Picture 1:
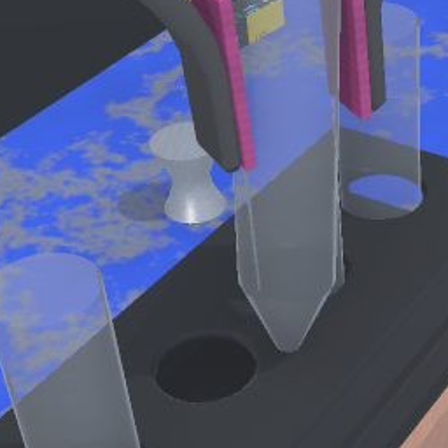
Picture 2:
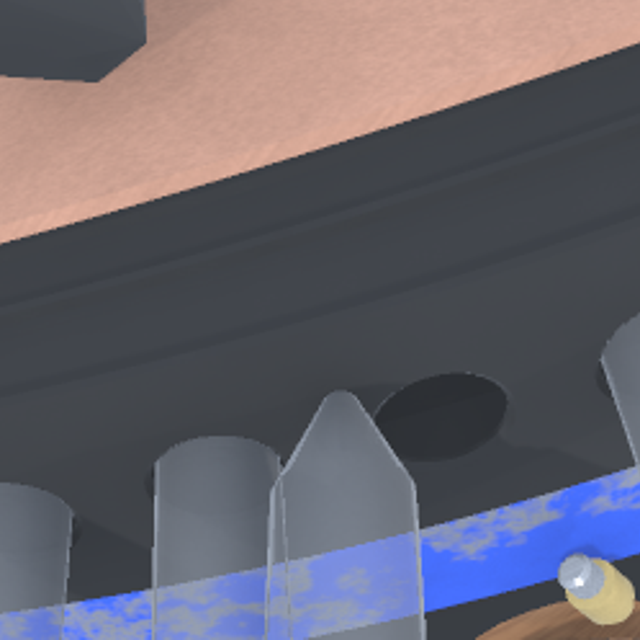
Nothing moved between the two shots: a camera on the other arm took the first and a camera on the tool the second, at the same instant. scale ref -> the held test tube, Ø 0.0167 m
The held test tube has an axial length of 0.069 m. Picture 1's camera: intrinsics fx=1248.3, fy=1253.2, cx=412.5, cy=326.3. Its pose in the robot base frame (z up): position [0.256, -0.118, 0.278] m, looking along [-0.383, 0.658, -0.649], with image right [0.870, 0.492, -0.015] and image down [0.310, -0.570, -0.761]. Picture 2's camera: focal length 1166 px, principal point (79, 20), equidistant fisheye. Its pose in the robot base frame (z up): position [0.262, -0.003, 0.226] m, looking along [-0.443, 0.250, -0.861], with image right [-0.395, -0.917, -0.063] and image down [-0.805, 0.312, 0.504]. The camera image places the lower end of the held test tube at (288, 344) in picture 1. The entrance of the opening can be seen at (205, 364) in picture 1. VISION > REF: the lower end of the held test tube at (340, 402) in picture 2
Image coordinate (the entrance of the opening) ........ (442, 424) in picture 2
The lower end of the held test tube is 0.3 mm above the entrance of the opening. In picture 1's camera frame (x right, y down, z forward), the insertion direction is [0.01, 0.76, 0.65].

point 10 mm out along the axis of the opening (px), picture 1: (198, 320)
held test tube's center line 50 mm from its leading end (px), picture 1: (284, 90)
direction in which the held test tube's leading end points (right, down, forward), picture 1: [-0.05, 0.79, 0.62]
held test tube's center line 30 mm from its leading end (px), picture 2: (344, 609)
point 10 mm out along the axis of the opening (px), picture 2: (454, 486)
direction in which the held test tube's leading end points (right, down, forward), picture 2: [0.14, -0.50, 0.86]
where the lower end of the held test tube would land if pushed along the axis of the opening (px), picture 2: (340, 400)
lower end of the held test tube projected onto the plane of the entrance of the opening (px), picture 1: (288, 346)

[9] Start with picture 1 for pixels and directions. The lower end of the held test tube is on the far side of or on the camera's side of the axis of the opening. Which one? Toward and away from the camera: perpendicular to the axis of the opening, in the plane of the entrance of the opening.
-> far side

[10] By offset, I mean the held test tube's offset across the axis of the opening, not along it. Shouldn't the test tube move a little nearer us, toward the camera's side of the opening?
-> Yes

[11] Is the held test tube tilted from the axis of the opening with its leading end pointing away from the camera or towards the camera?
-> towards

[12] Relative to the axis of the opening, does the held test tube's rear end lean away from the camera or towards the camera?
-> away
